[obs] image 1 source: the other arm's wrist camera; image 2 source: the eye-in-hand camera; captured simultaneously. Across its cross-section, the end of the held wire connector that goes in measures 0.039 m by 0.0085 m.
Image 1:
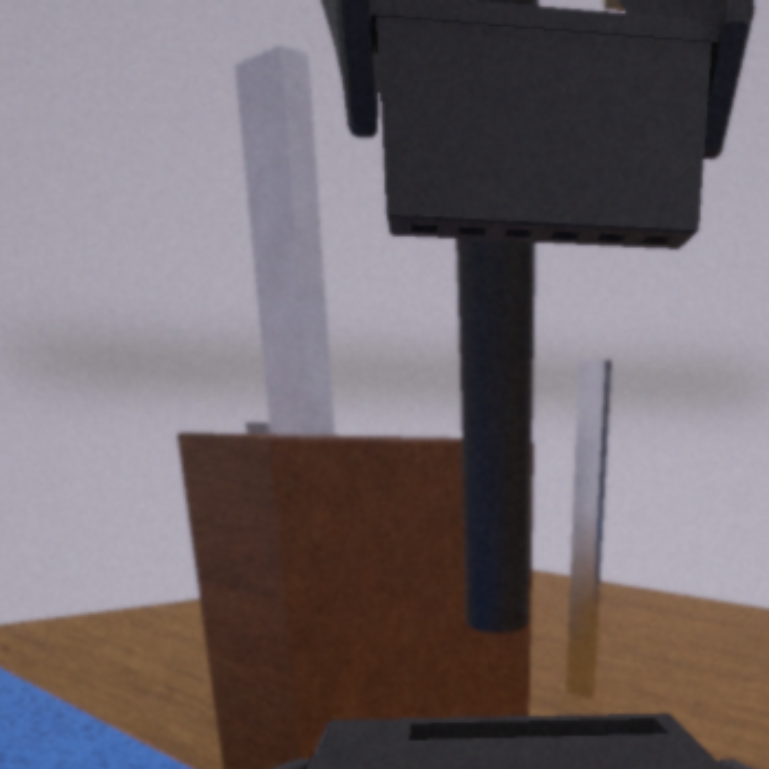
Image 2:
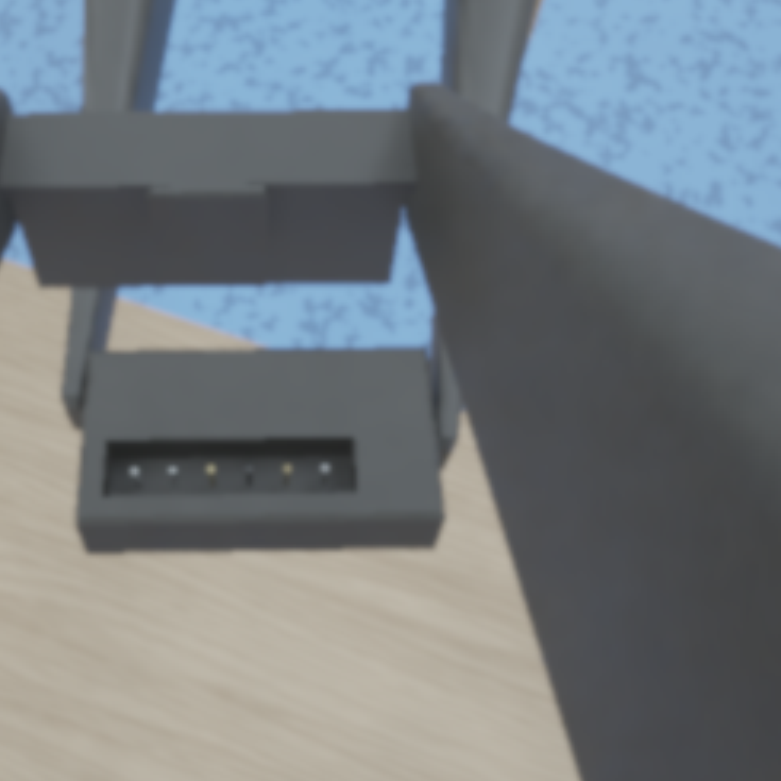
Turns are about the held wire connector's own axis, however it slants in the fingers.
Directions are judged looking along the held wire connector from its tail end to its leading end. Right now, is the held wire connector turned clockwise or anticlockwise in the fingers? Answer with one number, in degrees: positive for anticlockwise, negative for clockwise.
0
